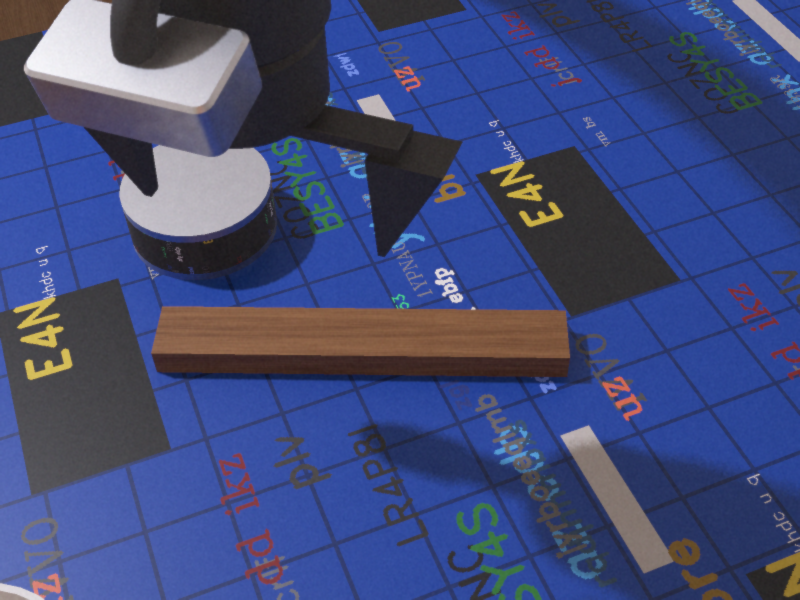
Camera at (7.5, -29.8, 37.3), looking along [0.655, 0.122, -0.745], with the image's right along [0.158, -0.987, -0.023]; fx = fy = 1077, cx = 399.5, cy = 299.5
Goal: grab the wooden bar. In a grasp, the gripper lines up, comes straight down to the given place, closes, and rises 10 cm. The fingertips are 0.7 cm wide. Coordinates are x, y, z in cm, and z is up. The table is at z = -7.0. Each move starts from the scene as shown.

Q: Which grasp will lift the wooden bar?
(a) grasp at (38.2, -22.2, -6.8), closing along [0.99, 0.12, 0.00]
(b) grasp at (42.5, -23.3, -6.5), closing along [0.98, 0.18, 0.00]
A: (b)
